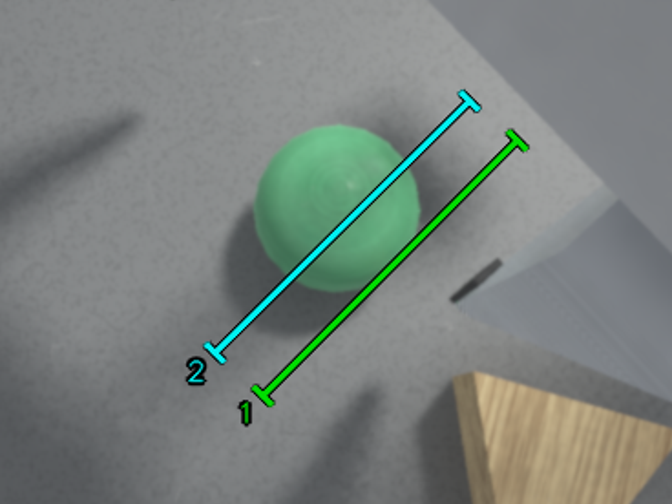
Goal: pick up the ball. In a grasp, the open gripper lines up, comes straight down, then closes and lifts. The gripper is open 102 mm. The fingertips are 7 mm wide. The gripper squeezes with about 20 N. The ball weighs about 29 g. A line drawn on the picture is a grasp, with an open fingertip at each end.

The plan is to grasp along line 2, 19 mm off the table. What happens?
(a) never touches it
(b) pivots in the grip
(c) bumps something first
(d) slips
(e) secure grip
e
